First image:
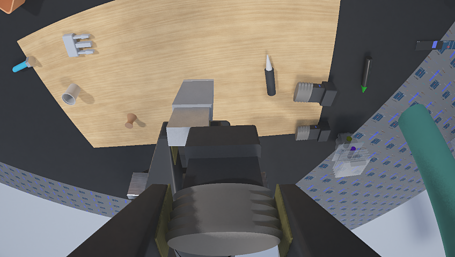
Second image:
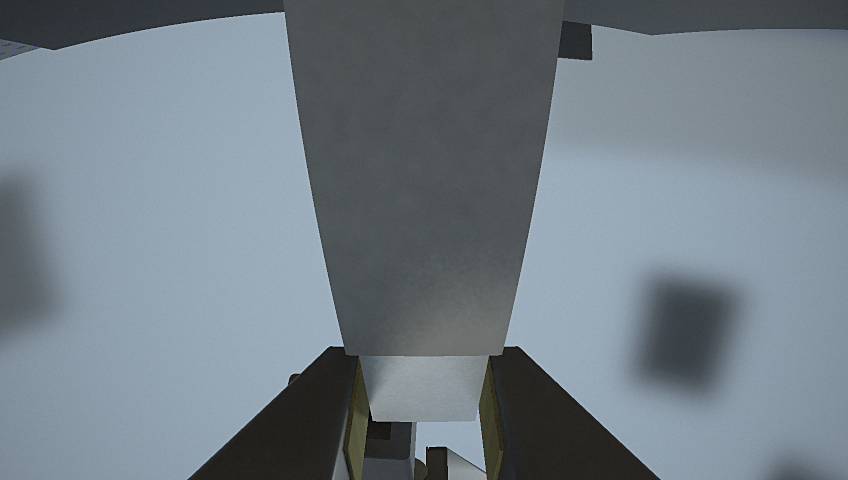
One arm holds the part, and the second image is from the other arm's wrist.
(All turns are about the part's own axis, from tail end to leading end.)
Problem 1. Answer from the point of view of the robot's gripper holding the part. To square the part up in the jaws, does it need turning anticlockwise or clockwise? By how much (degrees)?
2° clockwise
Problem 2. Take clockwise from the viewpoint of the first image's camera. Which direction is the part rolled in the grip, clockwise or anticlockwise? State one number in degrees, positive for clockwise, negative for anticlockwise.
-2
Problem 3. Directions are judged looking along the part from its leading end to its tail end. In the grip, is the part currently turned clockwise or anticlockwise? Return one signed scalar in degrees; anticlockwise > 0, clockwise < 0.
-2
